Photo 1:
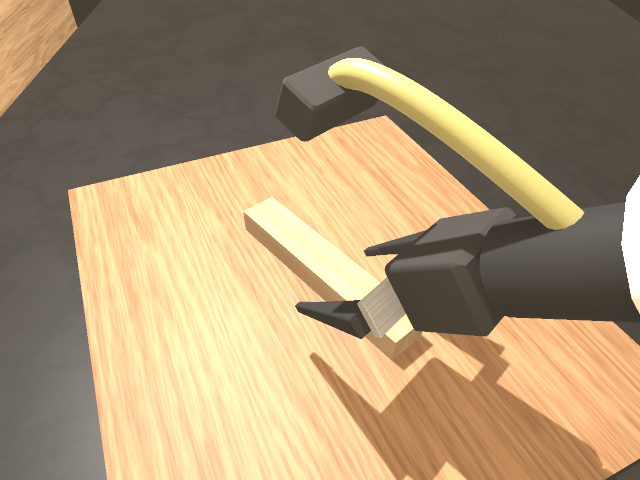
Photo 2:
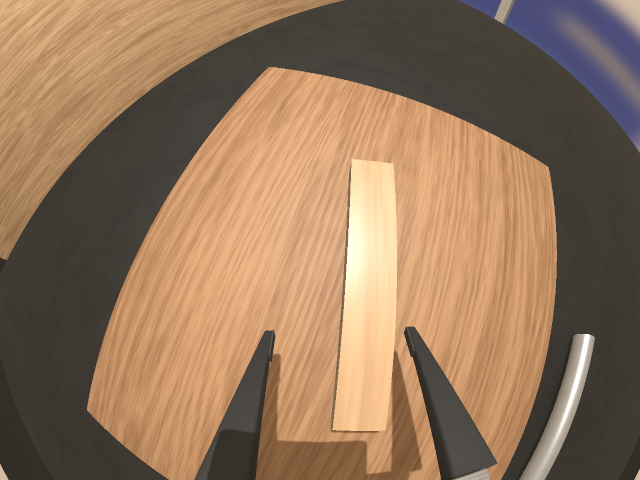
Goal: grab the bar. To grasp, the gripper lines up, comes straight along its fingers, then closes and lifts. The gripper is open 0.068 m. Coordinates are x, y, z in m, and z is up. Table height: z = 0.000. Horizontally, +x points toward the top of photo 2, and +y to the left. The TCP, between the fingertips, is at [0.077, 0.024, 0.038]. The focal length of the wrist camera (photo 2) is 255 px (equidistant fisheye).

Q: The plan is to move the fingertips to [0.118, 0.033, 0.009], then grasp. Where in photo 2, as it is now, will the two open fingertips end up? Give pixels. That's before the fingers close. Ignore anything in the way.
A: [271, 268] and [373, 267]

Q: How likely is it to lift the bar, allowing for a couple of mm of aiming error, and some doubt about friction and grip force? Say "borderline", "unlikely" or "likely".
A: unlikely

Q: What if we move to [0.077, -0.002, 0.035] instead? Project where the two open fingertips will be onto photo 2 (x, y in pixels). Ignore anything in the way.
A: [323, 334] and [443, 325]

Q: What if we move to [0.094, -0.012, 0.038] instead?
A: [344, 300] and [459, 293]

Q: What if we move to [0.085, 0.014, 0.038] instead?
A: [293, 317] and [420, 312]

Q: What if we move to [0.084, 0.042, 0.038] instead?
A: [241, 318] and [370, 318]
